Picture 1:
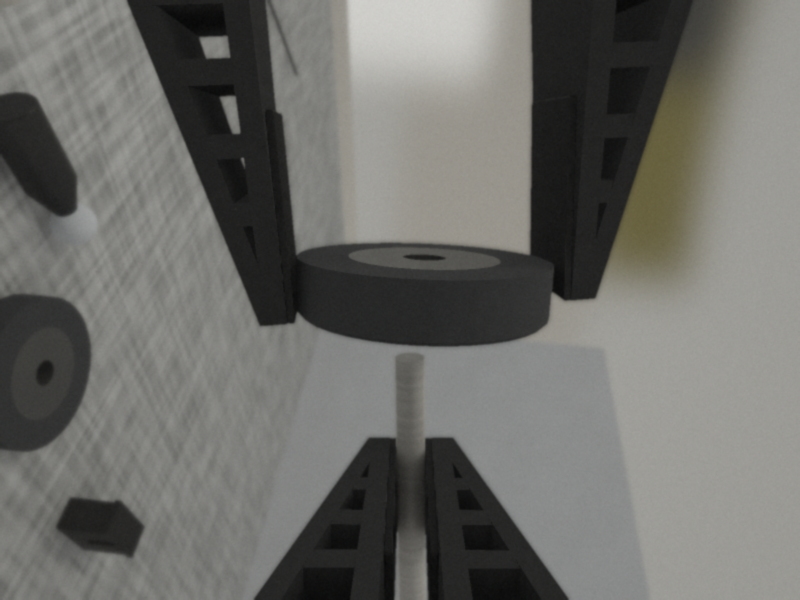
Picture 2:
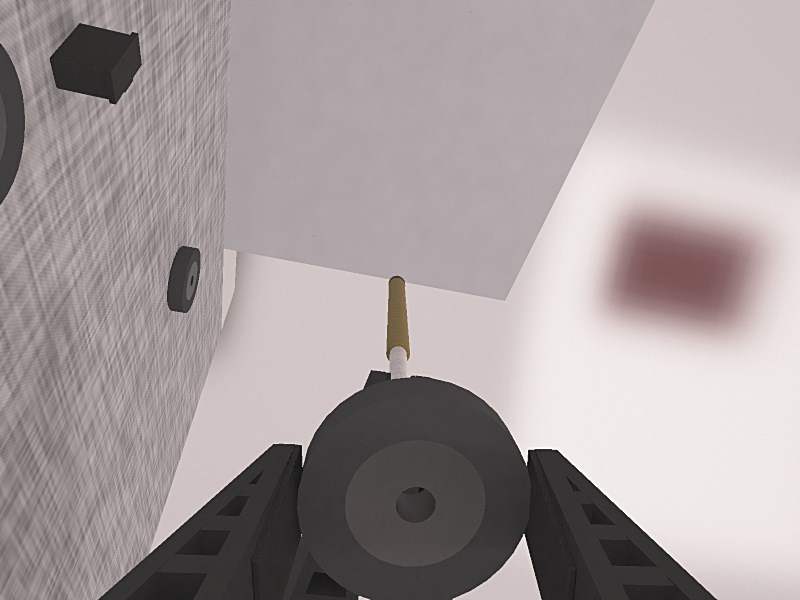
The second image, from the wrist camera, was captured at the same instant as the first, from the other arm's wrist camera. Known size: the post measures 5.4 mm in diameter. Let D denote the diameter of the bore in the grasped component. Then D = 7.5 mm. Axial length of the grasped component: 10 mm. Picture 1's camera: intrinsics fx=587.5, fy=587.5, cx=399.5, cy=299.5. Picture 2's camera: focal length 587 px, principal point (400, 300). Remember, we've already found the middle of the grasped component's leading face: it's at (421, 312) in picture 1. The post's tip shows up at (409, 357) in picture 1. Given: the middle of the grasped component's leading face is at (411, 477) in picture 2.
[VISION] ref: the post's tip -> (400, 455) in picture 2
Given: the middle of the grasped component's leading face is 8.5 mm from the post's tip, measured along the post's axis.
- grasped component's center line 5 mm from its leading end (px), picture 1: (423, 284)
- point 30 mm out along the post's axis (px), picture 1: (408, 190)
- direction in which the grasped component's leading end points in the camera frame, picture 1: [-0.03, 0.98, 0.21]
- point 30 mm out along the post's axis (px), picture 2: (401, 546)
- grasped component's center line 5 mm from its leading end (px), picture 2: (413, 491)
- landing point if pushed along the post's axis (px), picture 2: (410, 456)
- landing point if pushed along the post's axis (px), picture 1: (422, 357)
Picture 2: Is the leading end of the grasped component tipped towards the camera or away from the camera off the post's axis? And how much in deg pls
2° away
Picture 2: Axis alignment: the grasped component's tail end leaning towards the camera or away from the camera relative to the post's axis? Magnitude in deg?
2° towards
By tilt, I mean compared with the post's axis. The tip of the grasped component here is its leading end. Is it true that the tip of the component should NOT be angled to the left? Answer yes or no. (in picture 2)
yes
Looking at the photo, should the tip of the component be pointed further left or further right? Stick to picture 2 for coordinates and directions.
It should be pointed further right.
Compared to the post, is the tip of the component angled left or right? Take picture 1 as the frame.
Left.
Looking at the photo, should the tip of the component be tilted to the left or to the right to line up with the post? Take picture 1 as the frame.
To the right.
